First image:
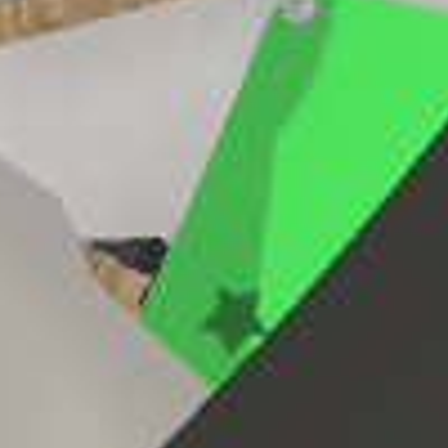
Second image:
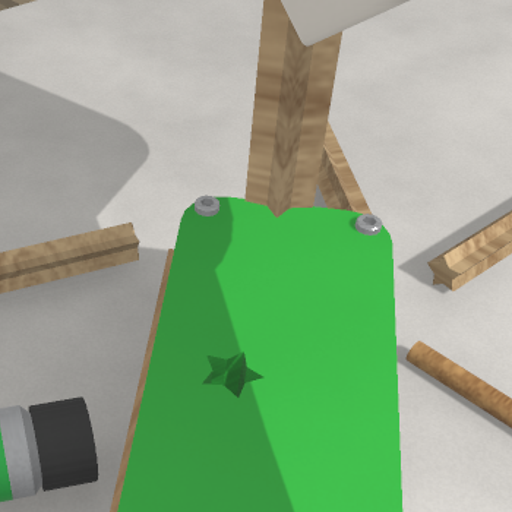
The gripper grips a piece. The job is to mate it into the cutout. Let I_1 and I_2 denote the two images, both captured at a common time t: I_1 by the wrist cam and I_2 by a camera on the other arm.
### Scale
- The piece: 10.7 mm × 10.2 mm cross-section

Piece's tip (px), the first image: [118, 298]
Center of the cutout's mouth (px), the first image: [234, 318]
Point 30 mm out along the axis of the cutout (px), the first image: [142, 300]
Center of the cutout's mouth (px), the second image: [231, 372]
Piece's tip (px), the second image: [279, 198]
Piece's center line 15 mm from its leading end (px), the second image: [291, 110]
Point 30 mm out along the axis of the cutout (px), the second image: [249, 255]
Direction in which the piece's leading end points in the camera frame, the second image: [0.03, 0.67, 0.74]
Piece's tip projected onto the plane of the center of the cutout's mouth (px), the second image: [247, 373]
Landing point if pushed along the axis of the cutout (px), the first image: [252, 323]
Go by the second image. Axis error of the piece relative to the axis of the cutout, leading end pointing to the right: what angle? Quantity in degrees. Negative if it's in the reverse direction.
2.5
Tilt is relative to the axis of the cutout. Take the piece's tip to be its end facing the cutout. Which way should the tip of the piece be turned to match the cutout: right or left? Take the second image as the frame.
Left
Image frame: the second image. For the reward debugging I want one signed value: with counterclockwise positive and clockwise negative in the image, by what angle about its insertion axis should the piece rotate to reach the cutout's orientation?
19.7°
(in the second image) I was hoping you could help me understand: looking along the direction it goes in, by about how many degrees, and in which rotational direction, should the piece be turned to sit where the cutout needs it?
19.7° counterclockwise
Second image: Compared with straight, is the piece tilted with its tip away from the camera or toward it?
It's tilted with its tip toward the camera.
